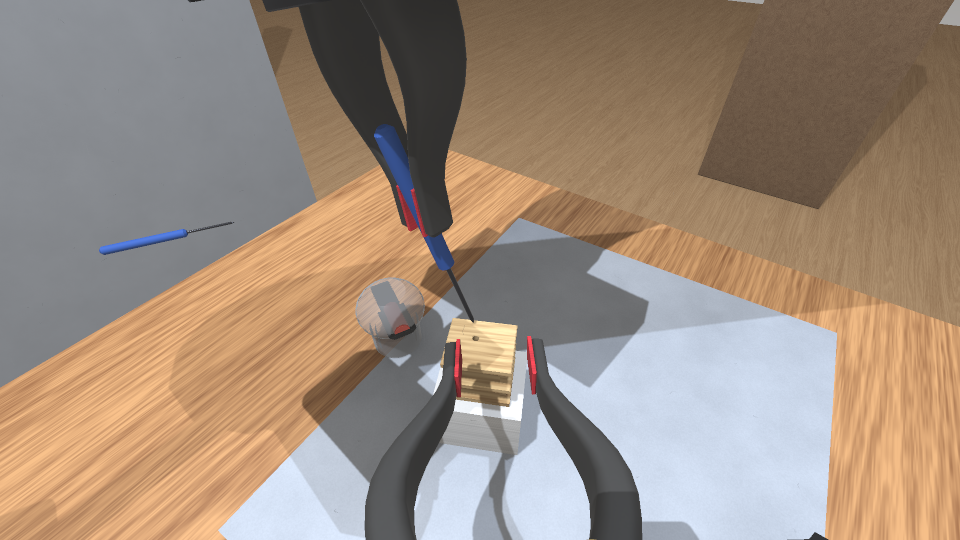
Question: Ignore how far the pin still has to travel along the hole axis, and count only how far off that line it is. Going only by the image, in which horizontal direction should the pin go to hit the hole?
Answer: Rightward
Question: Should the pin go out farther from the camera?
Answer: No
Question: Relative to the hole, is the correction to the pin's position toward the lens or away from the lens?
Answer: Toward the lens
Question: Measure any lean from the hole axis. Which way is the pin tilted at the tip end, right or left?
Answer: Right
